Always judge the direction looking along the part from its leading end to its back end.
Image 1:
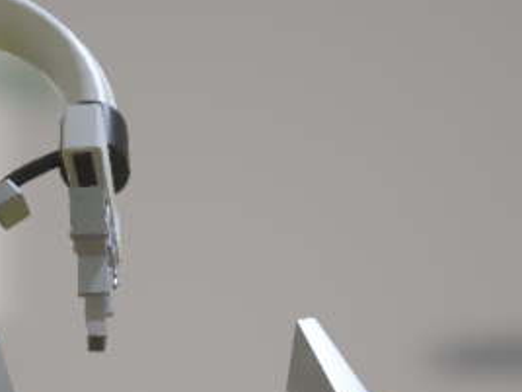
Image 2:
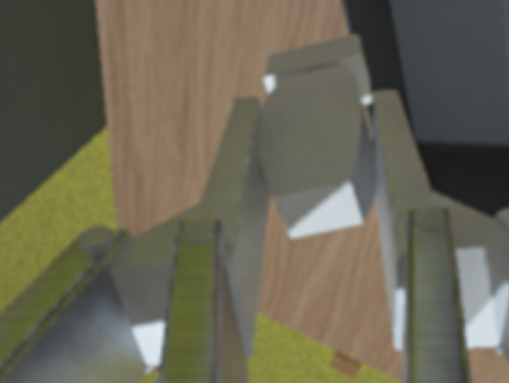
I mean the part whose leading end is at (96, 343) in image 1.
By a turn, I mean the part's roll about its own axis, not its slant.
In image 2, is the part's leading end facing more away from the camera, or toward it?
Away
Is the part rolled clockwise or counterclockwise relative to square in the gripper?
Clockwise
